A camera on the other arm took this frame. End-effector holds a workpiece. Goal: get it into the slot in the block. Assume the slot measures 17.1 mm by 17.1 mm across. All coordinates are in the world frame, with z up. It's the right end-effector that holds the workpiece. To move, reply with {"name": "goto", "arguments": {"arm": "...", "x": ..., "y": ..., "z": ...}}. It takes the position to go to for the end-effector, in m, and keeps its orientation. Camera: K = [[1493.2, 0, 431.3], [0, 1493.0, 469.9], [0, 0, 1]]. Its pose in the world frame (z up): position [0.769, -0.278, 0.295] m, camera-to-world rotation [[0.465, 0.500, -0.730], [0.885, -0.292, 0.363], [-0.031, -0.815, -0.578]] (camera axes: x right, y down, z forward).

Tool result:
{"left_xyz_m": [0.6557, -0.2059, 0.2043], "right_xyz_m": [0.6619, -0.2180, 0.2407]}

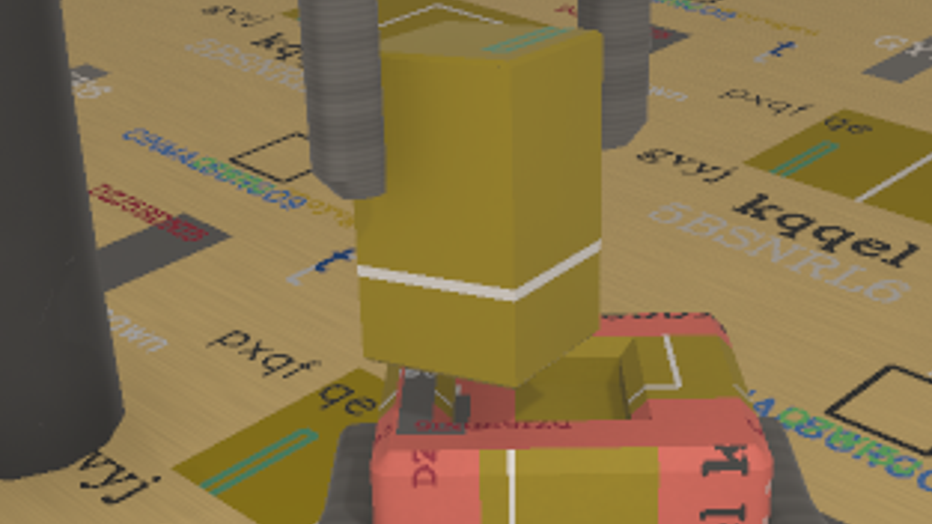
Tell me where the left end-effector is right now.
[0.6557, -0.2059, 0.2043]
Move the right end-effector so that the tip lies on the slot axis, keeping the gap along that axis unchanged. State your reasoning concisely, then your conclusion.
Now at [0.6619, -0.2180, 0.2407]
Move by [-0.0026, 0.0076, -0.0008]
x: 0.6619 - 0.0026 = 0.6593
y: -0.2180 + 0.0076 = -0.2104
z: 0.2407 - 0.0008 = 0.2399
Answer: {"name": "goto", "arguments": {"arm": "right", "x": 0.6593, "y": -0.2104, "z": 0.2399}}
